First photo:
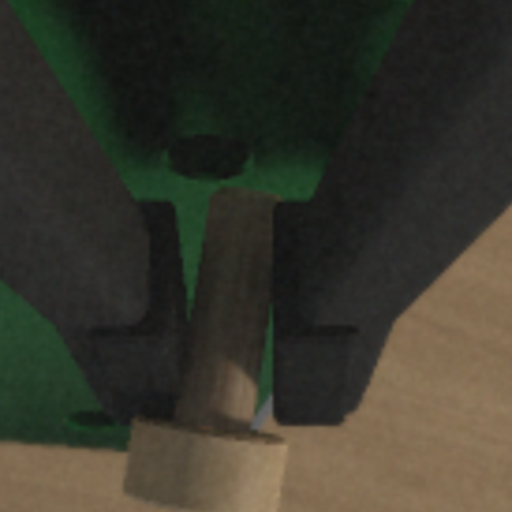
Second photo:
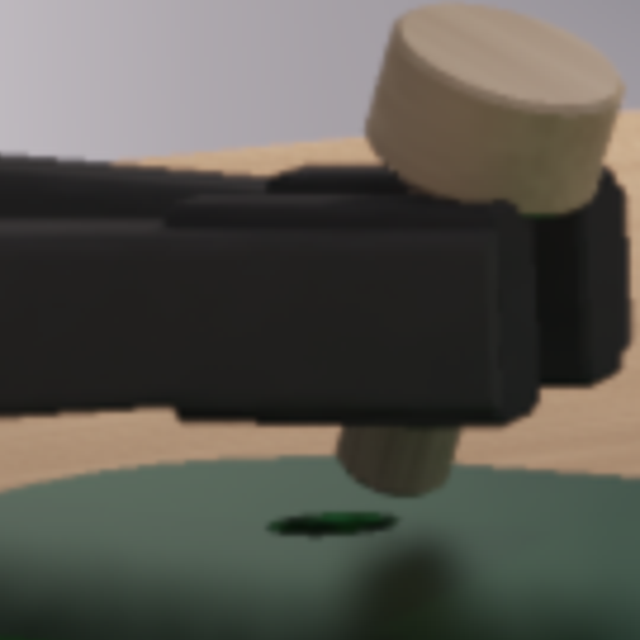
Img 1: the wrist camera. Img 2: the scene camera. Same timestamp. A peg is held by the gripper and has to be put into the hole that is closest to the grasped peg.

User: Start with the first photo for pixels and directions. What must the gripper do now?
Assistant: Tilt the peg's rear end 9 degrees to the right and 23 degrees nearer to the camera, pivoting on its tip. Move the peg 4.2 mm to the left and 2.2 mm nearer to the camera. Then guide it straight in.
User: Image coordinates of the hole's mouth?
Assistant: [208, 158]
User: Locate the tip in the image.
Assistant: [250, 192]
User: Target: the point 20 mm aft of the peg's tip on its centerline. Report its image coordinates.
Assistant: [217, 391]
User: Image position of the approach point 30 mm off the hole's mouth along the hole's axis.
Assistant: [202, 447]
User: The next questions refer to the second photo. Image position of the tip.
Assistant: [388, 475]
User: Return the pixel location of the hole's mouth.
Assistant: [333, 524]
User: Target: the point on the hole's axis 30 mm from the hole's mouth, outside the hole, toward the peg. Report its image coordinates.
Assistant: [312, 72]
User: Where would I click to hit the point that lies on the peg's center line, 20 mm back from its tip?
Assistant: [464, 211]
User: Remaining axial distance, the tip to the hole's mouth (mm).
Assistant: 2.6 mm
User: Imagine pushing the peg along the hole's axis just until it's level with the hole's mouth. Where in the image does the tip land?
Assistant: [390, 513]
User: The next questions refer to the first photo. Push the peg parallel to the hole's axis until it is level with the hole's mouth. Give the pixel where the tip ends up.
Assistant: [251, 169]
